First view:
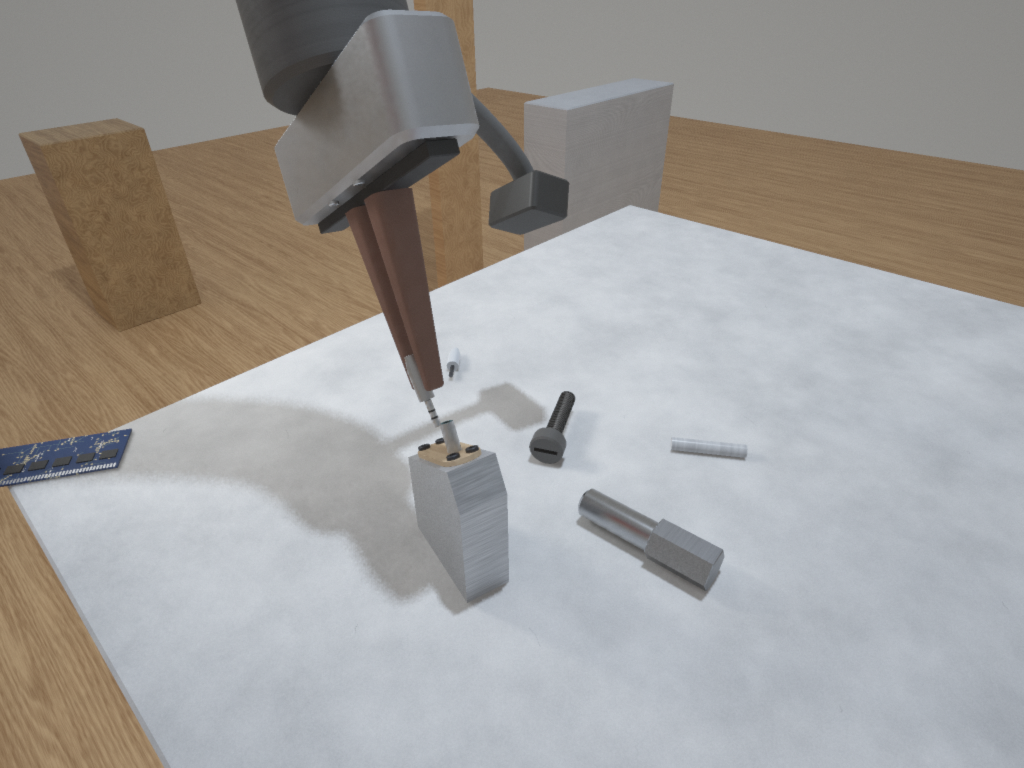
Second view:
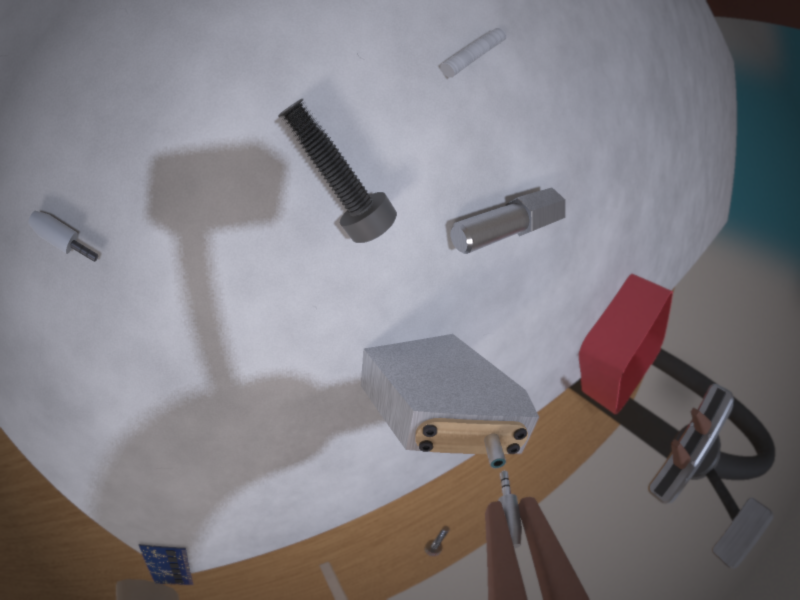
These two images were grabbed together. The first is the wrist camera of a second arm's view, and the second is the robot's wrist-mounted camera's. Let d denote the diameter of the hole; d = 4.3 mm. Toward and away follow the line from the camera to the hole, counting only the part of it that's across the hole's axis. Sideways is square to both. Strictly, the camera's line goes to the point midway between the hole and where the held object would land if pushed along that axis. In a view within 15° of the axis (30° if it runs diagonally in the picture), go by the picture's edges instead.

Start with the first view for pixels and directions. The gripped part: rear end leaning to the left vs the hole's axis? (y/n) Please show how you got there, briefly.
Tip at (438, 426)
30 mm back along its center line: (414, 367)
If it were straight, that would be at (420, 366)
The difference has a component of 5.6 px to the left
At about 2.15 px/mm, that's 5.6 / 2.15 = 2.6 mm
Its rear end leans asin(2.6 / 30) = 5° that way, so its tip points to the right
Answer: yes
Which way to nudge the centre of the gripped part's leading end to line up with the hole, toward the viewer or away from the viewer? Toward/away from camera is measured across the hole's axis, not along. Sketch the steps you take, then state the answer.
The first view: tip at (438, 426), hole at (446, 422)
The second view: tip at (503, 472), hole at (498, 463)
Let g be the gap along the axis, d the offset away from the first view's camera, and s the offset to the right in the first view
s ≈ -4.3 mm
In the first view it looks -0.8 mm out along the axis: 0.98 g + 0.18 d = -0.8
In the second view it looks 1.3 mm across the axis (right is positive): -0.7 d + 0.71 s = 1.3
Solving: g = 0.3 mm, d = -6.2 mm
Answer: away
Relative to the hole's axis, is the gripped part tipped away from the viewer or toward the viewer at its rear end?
away
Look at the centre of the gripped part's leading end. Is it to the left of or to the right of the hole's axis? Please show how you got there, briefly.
Tip at (438, 426), hole at (446, 422)
Gap along the axis ≈ 0.3 mm
Pushed straight in, it lands at (438, 427)
Its miss has a component of 9.0 px to the left
Scale that way ≈ 2.09 px/mm
Offset = 9.0 / 2.09 = 4.3 mm
Answer: left
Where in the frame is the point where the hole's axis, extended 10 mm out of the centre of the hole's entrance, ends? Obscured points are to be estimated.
(440, 402)
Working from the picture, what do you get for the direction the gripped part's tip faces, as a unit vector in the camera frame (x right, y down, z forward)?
[0.35, 0.93, 0.12]
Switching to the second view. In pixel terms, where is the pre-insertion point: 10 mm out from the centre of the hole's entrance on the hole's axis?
(503, 481)
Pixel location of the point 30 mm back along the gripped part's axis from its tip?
(512, 532)
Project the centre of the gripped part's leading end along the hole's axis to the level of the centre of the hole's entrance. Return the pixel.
(503, 471)
